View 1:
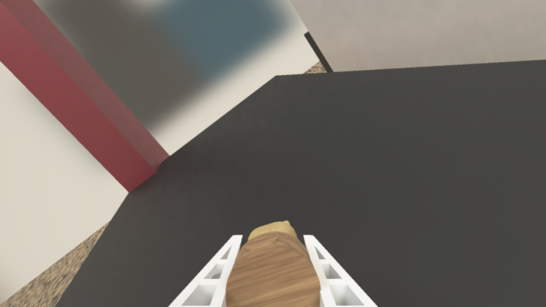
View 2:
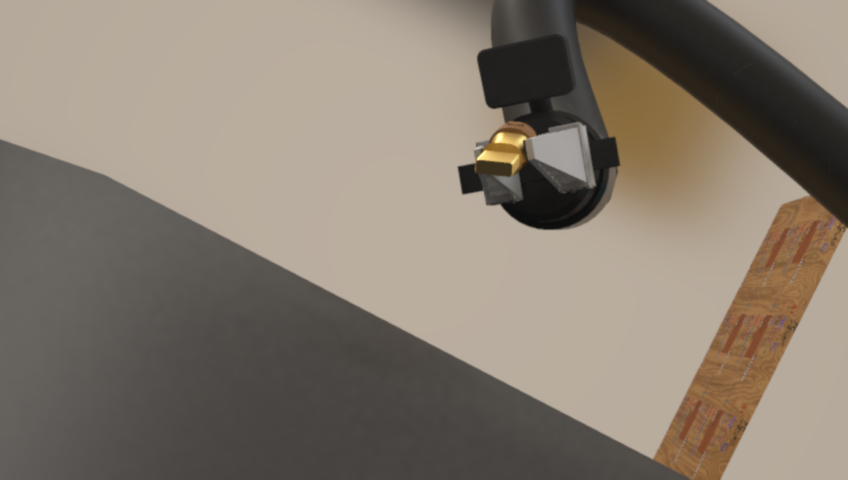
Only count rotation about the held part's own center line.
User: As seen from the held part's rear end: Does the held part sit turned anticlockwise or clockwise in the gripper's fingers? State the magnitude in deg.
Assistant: anticlockwise, 16.9 deg
